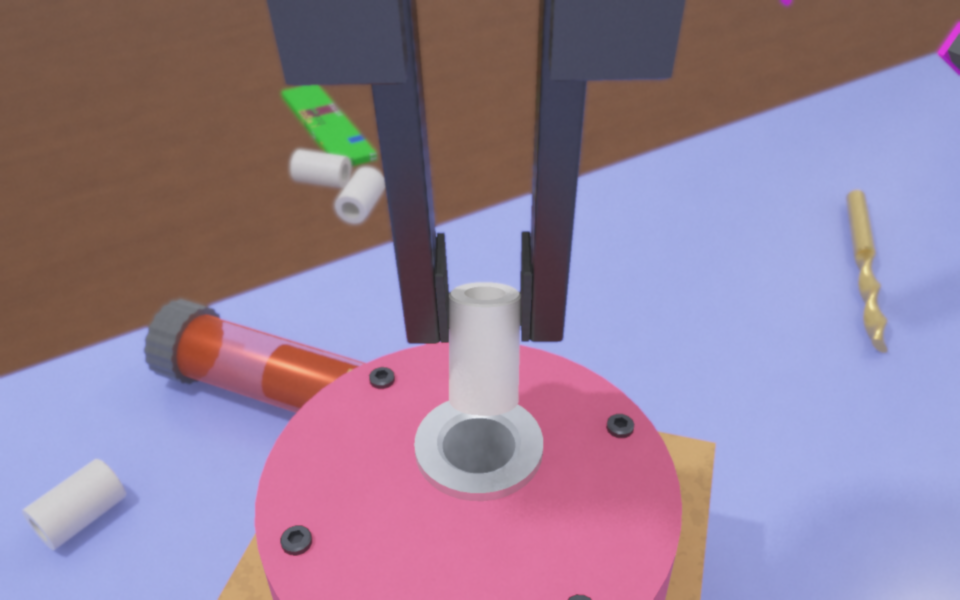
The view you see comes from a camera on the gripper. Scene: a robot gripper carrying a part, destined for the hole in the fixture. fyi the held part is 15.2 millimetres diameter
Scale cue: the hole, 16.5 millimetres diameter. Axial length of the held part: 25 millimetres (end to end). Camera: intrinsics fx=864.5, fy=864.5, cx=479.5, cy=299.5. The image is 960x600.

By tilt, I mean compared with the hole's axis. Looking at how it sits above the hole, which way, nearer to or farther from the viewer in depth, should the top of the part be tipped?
Toward the viewer

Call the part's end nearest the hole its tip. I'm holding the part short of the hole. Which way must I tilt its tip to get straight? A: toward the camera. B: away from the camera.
B

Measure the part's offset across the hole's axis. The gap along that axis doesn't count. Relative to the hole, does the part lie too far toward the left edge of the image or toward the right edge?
It lies too far toward the right edge.

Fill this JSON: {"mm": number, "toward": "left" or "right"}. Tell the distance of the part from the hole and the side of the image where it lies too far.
{"mm": 1.2, "toward": "right"}

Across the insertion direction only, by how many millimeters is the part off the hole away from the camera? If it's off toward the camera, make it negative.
+3.0 mm

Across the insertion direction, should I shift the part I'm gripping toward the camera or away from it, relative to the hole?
I should shift it toward the camera.

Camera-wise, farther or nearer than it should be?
Farther
